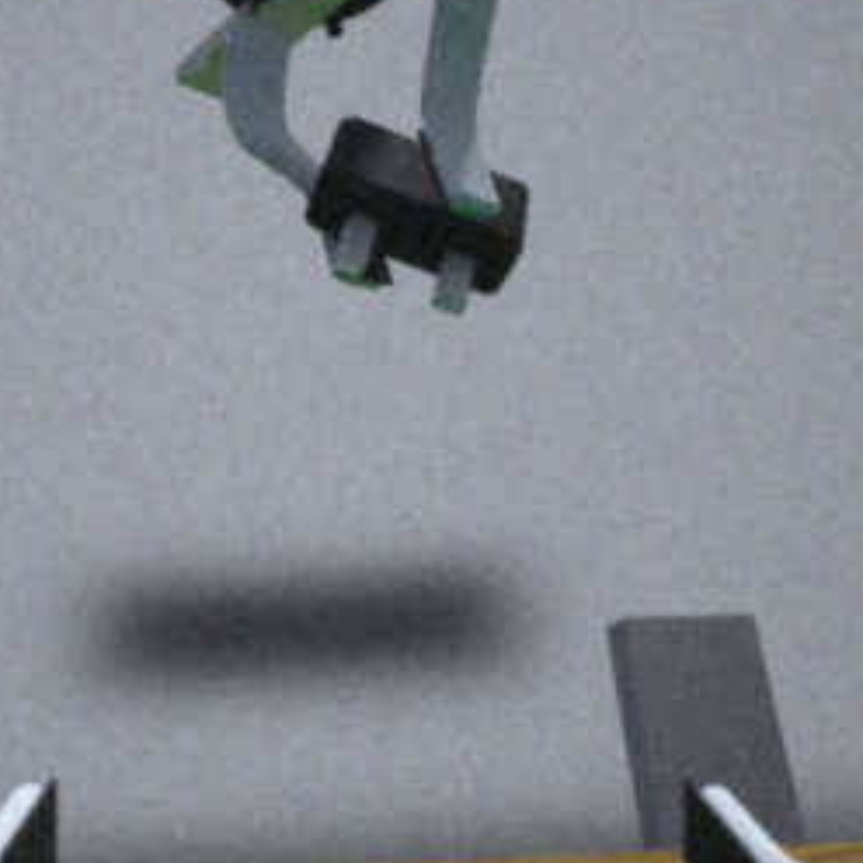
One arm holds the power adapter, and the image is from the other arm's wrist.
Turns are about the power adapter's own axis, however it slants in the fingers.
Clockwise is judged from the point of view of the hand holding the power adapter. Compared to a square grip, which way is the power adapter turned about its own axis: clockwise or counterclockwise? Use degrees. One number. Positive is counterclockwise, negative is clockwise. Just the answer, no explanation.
-27

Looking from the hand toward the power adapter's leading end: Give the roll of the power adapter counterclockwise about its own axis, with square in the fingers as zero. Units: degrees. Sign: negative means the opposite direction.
-27

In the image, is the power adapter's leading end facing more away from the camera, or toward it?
toward
